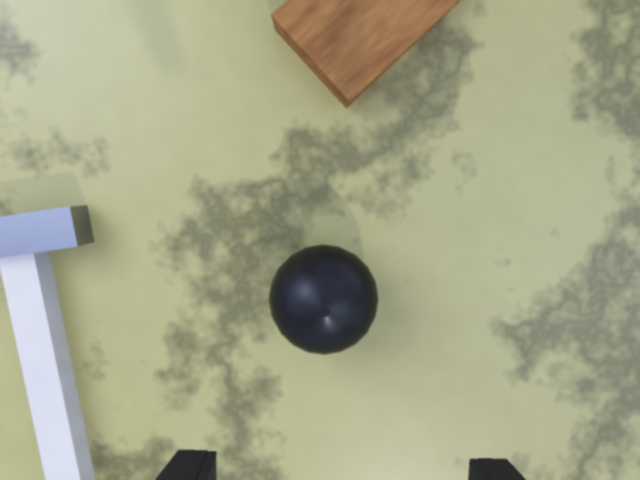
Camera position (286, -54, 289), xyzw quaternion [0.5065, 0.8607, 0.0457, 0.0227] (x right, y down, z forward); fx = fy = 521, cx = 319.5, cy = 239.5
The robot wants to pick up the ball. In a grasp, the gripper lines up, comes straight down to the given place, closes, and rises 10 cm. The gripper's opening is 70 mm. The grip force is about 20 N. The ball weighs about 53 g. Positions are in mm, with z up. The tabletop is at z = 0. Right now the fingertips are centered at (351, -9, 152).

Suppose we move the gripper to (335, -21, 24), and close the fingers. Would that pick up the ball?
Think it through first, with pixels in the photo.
Open fingertips: (257, 299) and (392, 303)
Their height above the table: 24 mm
Way in: clear.
The fingers overlap it by 32 mm from their tips.
Width at the pads: 55 mm
Once gripped, the pads press on it head-on.
Weight: about 53 g
Center of mass: (323, 298), 2 mm horizontally from the middle of where it's gripped
The pads can hold that.
Answer: Yes

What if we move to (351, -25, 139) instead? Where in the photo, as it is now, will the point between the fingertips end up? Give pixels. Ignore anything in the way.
(293, 423)
